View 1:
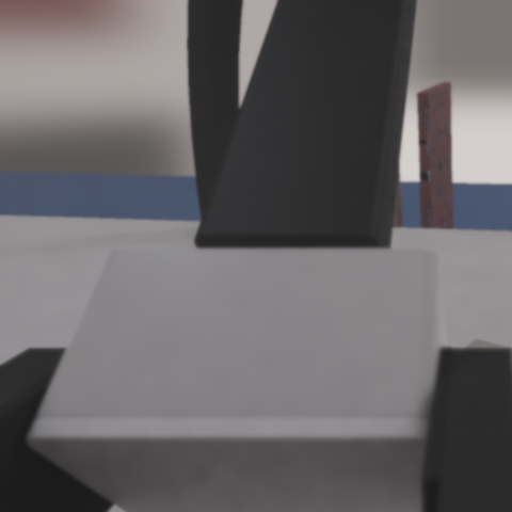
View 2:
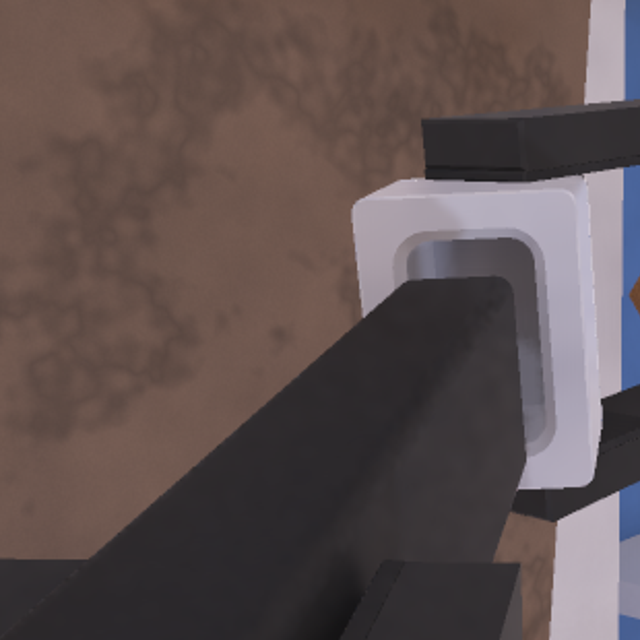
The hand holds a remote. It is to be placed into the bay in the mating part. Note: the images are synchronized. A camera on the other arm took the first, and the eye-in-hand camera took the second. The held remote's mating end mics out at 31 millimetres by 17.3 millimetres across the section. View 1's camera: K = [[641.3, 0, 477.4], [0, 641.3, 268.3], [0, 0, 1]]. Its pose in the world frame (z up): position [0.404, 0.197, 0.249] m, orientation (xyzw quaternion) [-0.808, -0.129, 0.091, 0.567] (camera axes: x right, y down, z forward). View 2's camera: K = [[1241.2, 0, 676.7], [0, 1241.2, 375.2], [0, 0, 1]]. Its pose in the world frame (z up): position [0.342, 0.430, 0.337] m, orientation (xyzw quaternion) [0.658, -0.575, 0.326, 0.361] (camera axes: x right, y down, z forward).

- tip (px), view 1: (293, 272)
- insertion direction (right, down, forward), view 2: [-0.01, -0.25, 0.97]
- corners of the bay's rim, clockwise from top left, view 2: (401, 243), (531, 238), (547, 446), (422, 451)
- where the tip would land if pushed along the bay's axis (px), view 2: (472, 362)
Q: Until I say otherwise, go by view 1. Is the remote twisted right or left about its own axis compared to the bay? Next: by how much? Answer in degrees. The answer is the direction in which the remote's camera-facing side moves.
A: 0°
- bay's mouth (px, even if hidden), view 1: (298, 312)
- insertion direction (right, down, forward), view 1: [0.00, 0.80, -0.60]
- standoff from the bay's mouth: 9 mm
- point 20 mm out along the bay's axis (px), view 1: (316, 221)
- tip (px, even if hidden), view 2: (464, 377)
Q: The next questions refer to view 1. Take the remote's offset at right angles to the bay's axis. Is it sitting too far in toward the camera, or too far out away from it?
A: Too far out away from it
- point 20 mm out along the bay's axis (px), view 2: (455, 379)
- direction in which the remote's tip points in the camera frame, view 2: [-0.01, -0.25, 0.97]
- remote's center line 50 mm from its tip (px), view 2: (395, 488)
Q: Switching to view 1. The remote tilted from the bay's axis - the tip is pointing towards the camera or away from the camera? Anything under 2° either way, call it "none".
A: none
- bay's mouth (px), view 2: (475, 347)
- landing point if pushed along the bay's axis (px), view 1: (284, 315)
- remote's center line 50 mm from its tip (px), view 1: (332, 92)
